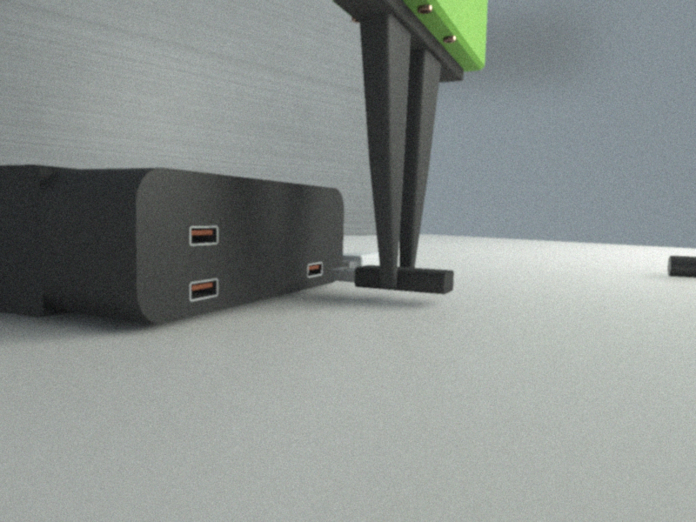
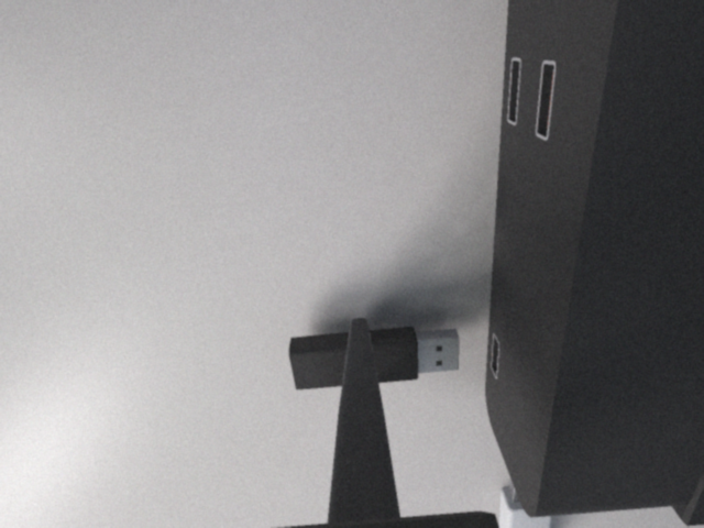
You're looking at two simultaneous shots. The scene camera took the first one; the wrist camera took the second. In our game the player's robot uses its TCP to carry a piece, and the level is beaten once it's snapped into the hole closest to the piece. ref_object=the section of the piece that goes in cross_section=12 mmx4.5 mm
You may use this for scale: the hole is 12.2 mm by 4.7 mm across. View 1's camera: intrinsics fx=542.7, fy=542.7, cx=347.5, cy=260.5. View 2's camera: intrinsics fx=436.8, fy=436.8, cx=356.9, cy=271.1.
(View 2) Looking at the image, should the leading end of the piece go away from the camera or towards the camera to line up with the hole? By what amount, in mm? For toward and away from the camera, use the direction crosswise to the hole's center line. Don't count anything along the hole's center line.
Away, 1.6 mm
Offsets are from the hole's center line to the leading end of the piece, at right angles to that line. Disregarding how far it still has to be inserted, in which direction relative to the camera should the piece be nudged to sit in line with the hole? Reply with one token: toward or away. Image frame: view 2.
away
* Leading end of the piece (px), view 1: x=334, y=273
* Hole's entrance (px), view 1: x=315, y=269
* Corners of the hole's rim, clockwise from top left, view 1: x=308, y=265, x=321, y=263, x=321, y=273, x=308, y=276
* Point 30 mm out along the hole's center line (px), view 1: x=380, y=274
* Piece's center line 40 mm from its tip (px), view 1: x=428, y=280
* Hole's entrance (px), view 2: x=495, y=356
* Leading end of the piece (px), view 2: x=457, y=349
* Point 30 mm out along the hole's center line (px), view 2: x=393, y=365
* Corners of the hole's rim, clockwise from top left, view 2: x=493, y=334, x=499, y=344, x=496, y=377, x=491, y=367
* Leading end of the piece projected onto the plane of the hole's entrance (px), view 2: x=495, y=346
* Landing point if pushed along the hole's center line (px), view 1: x=311, y=271
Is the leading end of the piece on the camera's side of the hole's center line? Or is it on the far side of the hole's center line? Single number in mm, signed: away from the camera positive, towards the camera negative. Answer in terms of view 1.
-3.2
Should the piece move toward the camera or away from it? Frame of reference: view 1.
away
